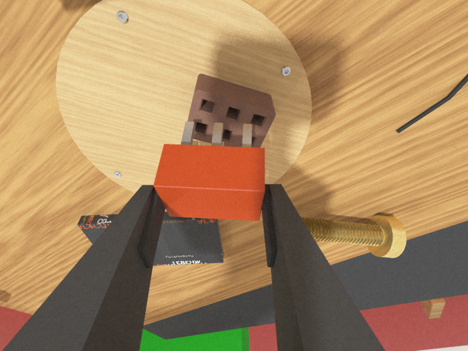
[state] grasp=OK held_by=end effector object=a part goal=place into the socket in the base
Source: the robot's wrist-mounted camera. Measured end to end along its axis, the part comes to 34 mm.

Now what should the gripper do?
Tilt the part's rear end 4° right and 14° toward the camera, pivoting on its leading end. Turn it 18° clockwise, as seen from its rear end. Shift the part 4.2 mm right and 1.2 mm away from the camera. Then slide it straight in.
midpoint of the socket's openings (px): (229, 125)
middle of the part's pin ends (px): (219, 135)
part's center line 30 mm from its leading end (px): (212, 195)
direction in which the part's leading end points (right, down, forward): [0.06, -0.84, 0.54]
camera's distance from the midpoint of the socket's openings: 12.7 cm
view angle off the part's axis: 49°
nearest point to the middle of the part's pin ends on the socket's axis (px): (229, 137)
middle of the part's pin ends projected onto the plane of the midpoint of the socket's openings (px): (220, 122)
